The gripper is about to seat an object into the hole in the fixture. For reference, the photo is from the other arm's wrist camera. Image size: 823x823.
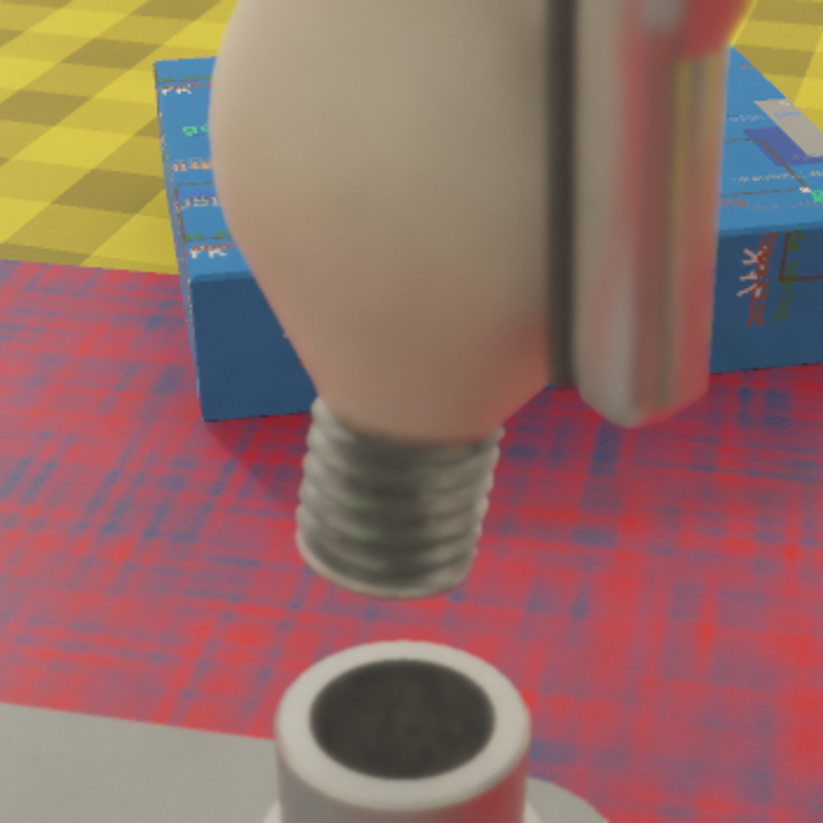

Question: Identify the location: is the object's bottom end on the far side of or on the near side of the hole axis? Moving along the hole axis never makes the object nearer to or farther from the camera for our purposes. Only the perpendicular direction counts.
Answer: Far side

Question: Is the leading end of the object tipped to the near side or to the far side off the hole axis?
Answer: Near side

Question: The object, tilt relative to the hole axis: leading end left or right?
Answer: Left

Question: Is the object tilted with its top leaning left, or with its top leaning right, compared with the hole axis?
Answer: Right

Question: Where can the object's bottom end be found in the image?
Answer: x=383, y=553

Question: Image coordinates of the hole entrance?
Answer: x=402, y=716

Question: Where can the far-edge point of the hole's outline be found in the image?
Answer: x=401, y=658

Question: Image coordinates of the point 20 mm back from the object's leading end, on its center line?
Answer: x=435, y=264

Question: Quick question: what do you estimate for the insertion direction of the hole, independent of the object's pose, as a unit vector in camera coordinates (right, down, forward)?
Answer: [0.02, 0.77, 0.63]

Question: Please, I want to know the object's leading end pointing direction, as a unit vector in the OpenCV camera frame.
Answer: [-0.14, 0.78, 0.61]

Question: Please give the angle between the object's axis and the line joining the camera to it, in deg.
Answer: 57

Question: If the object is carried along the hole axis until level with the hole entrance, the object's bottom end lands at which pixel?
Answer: x=384, y=701

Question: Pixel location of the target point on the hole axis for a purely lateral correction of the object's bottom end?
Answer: x=402, y=567

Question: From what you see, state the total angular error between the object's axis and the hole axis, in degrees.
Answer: 9
